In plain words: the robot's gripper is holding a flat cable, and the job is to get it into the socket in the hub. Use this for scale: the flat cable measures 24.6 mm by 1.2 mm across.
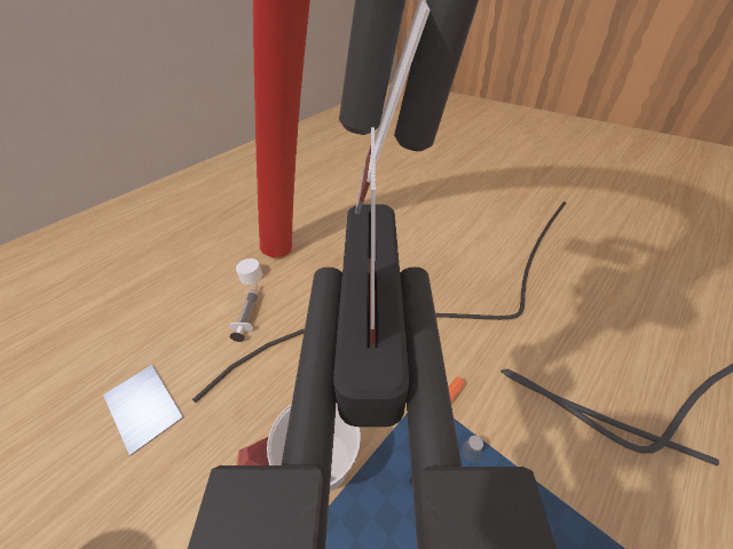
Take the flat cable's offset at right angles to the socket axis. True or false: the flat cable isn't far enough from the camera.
True
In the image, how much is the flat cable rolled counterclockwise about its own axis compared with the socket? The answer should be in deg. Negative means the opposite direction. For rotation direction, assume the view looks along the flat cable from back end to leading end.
-3.8
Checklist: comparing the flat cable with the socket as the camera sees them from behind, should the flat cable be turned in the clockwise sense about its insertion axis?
No
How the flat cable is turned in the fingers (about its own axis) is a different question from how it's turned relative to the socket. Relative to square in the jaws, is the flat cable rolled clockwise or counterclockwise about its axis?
counterclockwise
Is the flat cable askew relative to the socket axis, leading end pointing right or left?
left
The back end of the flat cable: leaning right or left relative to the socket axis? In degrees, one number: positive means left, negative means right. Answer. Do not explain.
-17.8
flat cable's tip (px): (360, 191)
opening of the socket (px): (372, 232)
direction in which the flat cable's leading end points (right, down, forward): [-0.30, 0.68, 0.67]
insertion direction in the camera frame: [0.01, 0.72, 0.70]
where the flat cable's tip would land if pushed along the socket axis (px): (361, 236)
